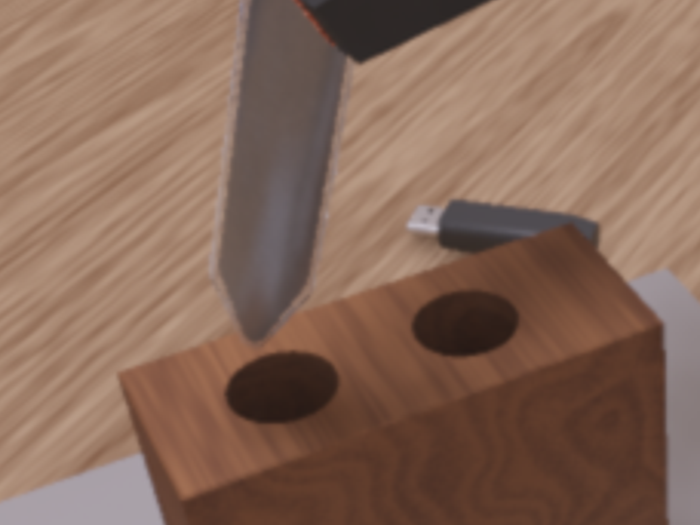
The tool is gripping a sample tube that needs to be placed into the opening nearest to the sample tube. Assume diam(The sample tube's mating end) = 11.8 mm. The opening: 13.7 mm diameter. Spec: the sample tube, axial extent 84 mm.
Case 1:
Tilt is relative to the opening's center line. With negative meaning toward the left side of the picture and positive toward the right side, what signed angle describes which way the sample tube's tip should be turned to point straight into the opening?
+14°
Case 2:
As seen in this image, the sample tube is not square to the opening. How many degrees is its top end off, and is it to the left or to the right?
14 degrees, to the right
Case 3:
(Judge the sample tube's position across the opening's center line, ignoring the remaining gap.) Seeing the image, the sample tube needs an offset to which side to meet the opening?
The right
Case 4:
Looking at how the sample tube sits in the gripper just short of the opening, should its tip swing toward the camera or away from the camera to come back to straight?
Its tip should swing 10° toward the camera.
